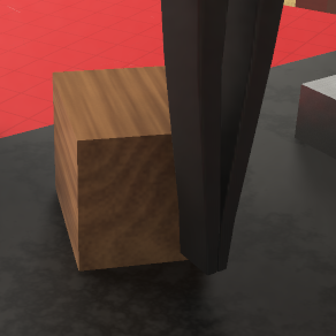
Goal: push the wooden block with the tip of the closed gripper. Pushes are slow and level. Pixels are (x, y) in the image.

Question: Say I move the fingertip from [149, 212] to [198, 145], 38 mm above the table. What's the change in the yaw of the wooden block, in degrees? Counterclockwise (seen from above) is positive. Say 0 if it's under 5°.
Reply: 40
